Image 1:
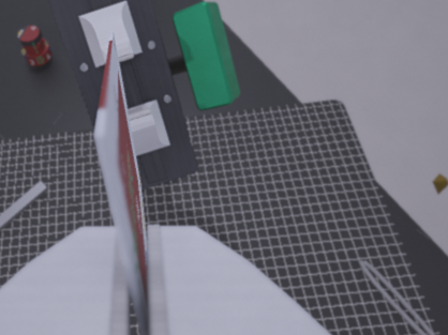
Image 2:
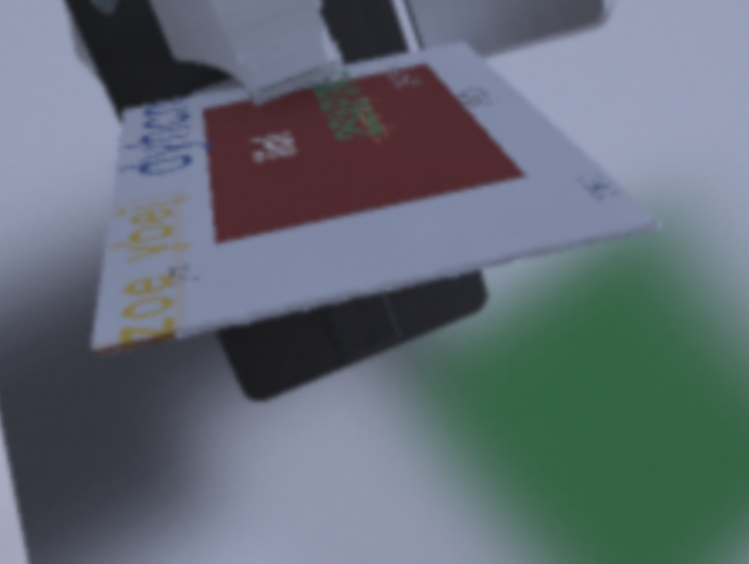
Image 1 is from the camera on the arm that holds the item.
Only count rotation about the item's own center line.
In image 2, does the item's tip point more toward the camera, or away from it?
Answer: toward
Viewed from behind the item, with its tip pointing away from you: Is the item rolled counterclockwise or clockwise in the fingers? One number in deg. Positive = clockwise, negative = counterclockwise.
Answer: -9
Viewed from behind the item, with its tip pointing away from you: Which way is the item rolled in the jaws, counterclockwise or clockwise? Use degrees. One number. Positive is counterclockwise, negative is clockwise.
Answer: 9
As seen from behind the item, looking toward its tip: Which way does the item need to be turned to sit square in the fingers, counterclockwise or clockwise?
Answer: clockwise
